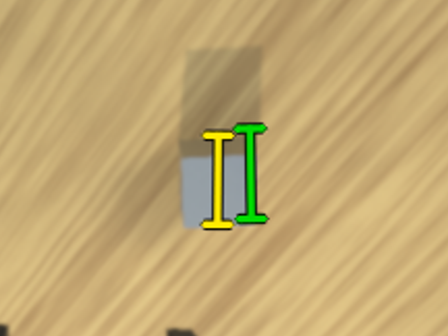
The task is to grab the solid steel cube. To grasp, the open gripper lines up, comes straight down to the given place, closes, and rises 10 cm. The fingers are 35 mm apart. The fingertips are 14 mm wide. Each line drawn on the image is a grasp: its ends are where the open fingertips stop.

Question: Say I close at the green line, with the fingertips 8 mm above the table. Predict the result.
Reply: It's held firmly, and lifts cleanly.
